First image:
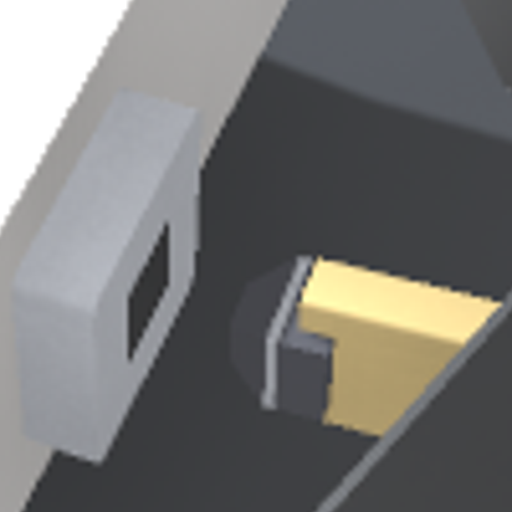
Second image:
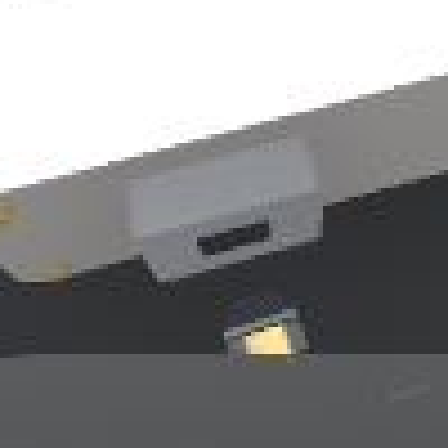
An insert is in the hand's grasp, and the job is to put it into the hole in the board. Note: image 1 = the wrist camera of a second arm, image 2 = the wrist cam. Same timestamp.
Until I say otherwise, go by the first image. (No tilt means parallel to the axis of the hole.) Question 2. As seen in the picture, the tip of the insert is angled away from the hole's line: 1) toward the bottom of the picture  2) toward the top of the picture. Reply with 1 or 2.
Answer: 1

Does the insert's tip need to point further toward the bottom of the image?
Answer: No
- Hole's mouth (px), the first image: [148, 292]
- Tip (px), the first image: [238, 321]
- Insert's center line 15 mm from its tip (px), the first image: [415, 366]
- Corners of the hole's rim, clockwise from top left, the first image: [169, 216], [168, 286], [127, 366], [127, 298]
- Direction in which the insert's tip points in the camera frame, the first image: [-0.93, -0.28, 0.25]
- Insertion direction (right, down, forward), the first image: [-0.91, -0.34, 0.22]
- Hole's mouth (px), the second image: [235, 239]
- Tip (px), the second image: [252, 299]
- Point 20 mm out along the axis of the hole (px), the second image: [278, 393]
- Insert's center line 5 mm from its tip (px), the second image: [264, 337]
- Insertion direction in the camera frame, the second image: [-0.28, -0.92, 0.26]
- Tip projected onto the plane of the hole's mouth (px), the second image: [235, 239]
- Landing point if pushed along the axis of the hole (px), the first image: [148, 292]
